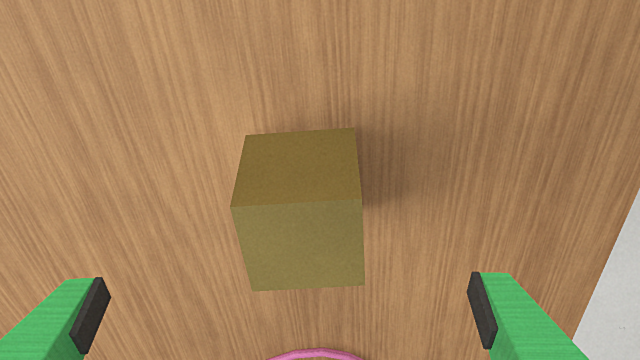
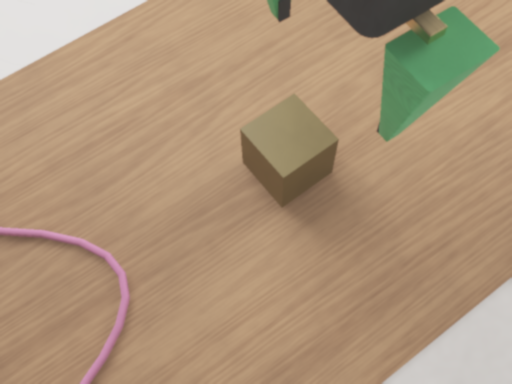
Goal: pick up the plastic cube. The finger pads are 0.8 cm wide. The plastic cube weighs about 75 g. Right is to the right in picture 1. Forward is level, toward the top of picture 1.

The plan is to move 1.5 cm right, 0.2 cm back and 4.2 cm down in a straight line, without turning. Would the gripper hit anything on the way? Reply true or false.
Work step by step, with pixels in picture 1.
Path of the gripper's tip: [287, 283] to [341, 185]
Height above the table: 8.3 cm to 4.1 cm
Nothing is in the way.
Answer: false
